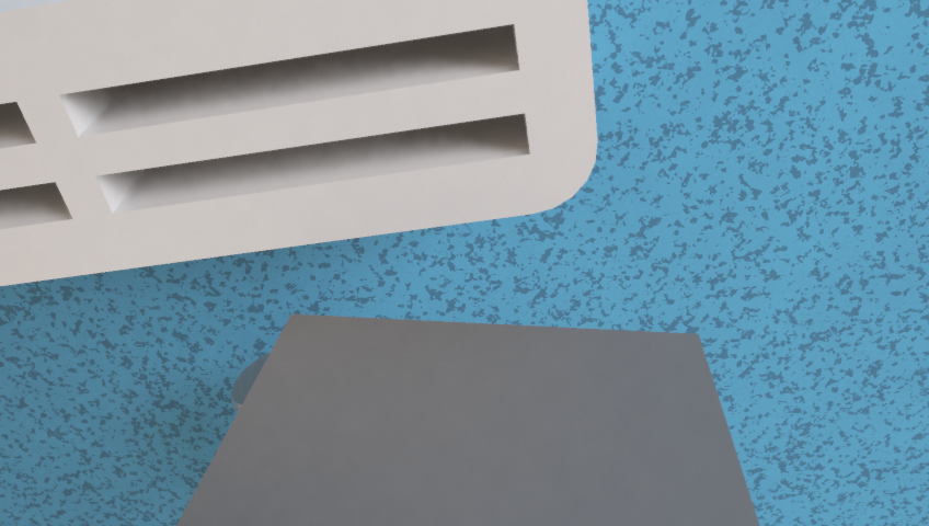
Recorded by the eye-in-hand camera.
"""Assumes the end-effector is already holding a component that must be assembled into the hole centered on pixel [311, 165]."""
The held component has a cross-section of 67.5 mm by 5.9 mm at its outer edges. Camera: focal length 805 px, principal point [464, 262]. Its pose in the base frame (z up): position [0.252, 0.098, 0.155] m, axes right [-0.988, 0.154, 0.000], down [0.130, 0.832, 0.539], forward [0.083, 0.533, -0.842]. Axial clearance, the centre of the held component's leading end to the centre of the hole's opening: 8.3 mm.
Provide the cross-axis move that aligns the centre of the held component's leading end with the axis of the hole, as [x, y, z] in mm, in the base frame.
[23.9, -32.0, 0.0]

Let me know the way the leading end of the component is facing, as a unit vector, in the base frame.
[-0.07, 0.11, -0.99]

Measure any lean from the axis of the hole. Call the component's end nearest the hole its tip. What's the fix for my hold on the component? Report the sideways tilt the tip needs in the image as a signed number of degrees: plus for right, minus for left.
-5.7°

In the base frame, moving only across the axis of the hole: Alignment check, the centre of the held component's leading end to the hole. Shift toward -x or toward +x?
+x

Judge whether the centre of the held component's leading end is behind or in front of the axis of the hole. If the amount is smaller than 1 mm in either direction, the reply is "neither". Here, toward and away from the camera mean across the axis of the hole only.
Behind

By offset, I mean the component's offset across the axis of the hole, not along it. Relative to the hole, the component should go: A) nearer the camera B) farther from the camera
A

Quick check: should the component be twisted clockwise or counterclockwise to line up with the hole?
counterclockwise

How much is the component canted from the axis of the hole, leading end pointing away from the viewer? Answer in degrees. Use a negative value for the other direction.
4.7

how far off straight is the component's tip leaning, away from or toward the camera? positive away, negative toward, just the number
+4.7°
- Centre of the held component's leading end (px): [490, 338]
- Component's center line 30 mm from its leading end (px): [477, 457]
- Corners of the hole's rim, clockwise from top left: [95, 176], [525, 113], [530, 154], [112, 213]
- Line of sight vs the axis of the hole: 27.7°
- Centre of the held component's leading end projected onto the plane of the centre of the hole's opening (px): [489, 309]
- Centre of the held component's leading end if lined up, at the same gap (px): [302, 189]
